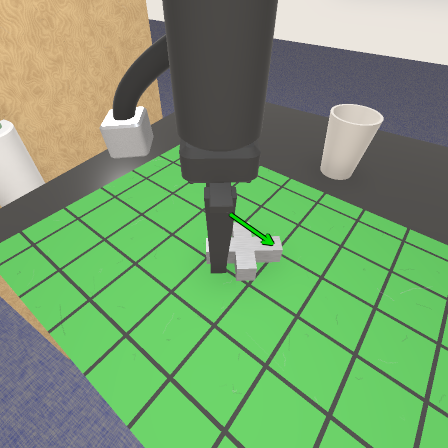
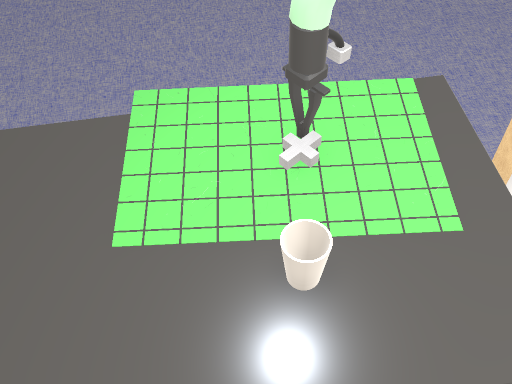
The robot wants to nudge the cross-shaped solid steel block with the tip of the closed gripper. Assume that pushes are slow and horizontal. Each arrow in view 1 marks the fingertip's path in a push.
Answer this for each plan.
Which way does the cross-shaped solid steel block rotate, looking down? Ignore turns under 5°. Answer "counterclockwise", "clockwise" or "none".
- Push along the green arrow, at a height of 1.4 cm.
clockwise
